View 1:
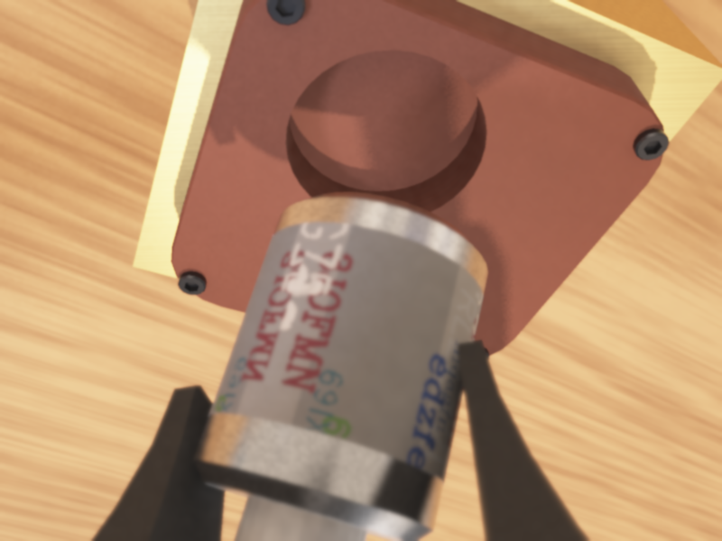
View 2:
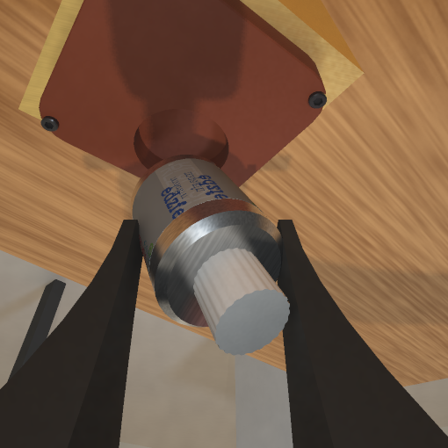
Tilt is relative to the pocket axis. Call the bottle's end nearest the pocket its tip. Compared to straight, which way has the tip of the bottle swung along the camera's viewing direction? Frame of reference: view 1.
Toward the camera
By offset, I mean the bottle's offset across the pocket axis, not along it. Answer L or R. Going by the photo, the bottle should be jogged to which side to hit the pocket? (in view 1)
R
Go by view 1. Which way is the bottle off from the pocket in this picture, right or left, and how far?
Left, 1.7 mm
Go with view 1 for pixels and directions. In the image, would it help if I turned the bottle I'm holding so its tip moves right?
No
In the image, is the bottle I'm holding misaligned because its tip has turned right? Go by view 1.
Yes
